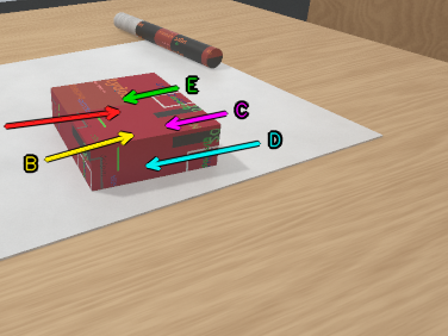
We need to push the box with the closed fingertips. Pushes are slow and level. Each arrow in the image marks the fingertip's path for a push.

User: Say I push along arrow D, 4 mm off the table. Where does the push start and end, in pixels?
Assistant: From [258, 143] to [148, 165]

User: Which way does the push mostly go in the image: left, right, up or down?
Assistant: left

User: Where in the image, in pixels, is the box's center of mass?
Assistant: [127, 123]

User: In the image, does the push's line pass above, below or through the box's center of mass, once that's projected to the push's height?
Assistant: Below it

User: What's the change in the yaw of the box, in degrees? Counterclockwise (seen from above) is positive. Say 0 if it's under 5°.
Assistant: -44
